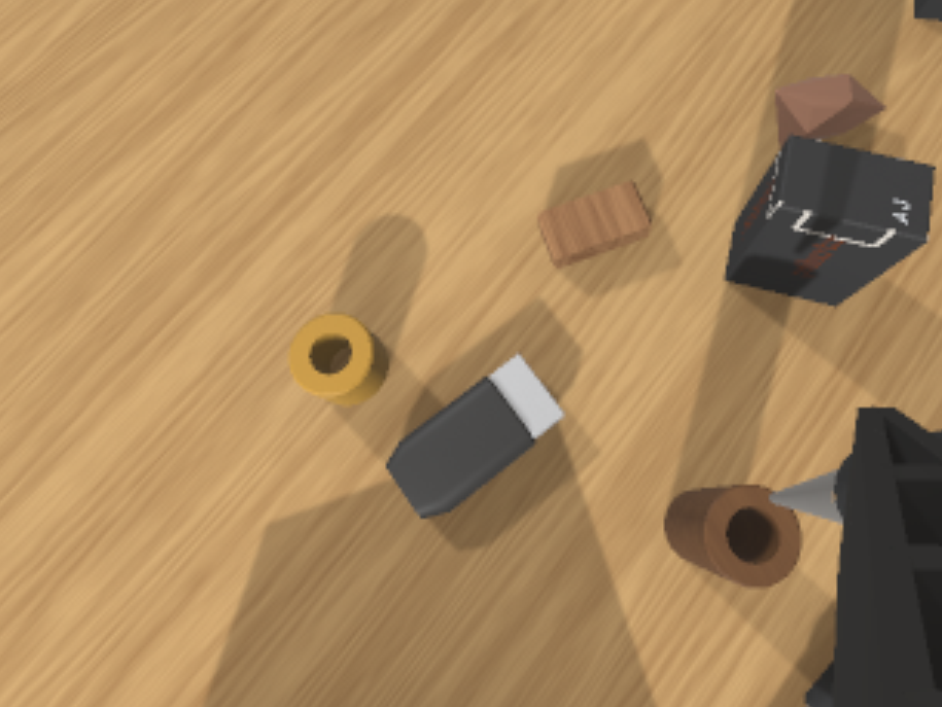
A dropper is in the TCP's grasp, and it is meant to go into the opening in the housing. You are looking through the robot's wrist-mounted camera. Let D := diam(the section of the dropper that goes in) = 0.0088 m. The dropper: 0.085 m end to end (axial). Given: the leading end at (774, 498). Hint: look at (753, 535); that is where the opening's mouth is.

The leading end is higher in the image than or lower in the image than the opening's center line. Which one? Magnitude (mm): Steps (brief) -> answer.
Leading end at (774, 498), opening at (753, 535)
Gap along the axis ≈ 6.7 mm
Pushed straight in, it lands at (764, 498)
Its miss has a component of 36.9 px up in the image
Scale that way ≈ 5.83 px/mm
Offset = 36.9 / 5.83 = 6.3 mm
So: higher, 6.3 mm
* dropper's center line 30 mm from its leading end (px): (832, 497)
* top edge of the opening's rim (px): (751, 506)
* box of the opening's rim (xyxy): [726, 507, 780, 564]
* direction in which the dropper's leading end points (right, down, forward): [0.00, 0.32, 0.95]
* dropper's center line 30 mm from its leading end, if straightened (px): (832, 497)
